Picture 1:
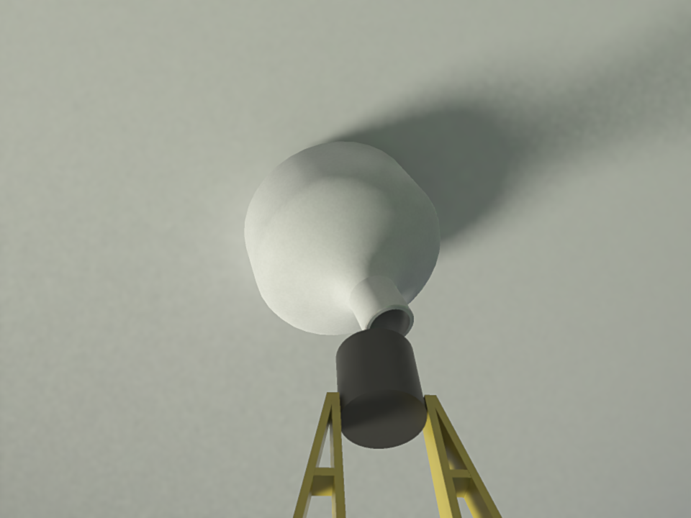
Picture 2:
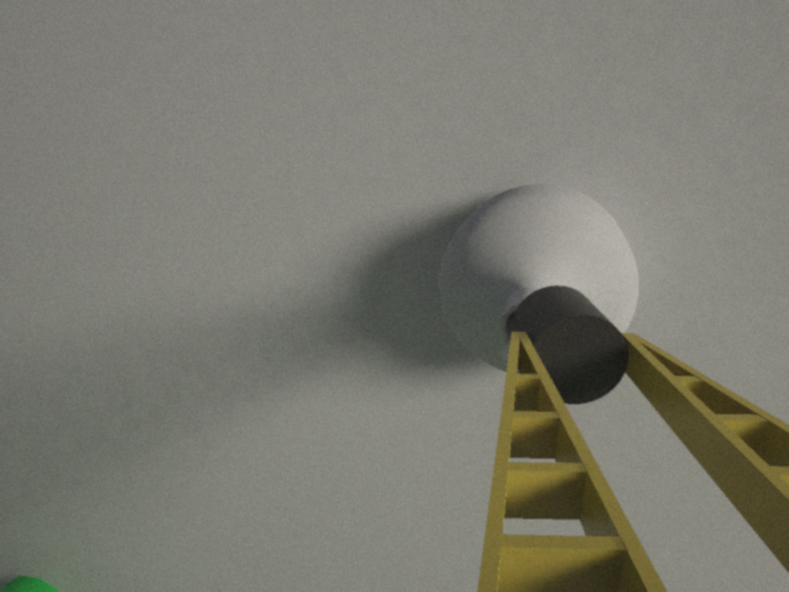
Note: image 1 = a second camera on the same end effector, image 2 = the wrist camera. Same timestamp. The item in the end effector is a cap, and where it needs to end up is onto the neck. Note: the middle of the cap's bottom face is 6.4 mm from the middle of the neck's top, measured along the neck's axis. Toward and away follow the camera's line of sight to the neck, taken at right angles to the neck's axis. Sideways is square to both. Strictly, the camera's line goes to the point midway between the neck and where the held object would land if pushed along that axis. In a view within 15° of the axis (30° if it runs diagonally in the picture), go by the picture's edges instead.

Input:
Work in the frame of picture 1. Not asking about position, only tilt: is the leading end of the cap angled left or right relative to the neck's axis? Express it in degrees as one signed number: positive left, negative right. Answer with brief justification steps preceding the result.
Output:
Leading end at (374,357)
20 mm back along its center line: (382,417)
If it were straight, that would be at (403,415)
The difference has a component of 19.1 px left
At about 4.27 px/mm, that's 19.1 / 4.27 = 4.5 mm
Its back end leans asin(4.5 / 20) = 13° that way, so its leading end points right
Final answer: -13
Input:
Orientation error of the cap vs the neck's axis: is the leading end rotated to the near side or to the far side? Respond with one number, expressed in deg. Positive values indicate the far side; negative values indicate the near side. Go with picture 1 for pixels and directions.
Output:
6
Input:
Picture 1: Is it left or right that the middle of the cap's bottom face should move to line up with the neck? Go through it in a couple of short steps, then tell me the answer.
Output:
Leading end at (374,357), neck at (389,326)
Gap along the axis ≈ 6.4 mm
Pushed straight on, it lands at (366,341)
Its miss has a component of 27.4 px left
Scale that way ≈ 3.67 px/mm
Offset = 27.4 / 3.67 = 7.5 mm
Final answer: Right
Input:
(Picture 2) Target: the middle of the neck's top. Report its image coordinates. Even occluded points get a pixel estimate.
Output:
(527,328)
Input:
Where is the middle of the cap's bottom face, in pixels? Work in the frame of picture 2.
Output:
(553,324)
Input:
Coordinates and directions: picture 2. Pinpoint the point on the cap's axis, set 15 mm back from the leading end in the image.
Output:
(570,349)
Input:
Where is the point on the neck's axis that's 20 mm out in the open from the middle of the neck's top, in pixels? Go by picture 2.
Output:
(523,360)
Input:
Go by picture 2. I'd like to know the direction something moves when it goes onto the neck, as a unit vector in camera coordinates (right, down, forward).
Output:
[0.28, -0.31, 0.91]
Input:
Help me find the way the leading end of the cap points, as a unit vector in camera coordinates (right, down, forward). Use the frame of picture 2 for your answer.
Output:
[0.03, -0.31, 0.95]
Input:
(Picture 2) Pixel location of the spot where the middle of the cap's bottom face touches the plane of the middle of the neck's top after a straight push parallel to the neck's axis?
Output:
(553,315)
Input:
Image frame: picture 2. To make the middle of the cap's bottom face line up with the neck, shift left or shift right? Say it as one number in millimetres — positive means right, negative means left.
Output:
-6.2
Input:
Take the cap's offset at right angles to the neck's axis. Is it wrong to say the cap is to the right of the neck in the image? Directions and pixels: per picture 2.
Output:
No
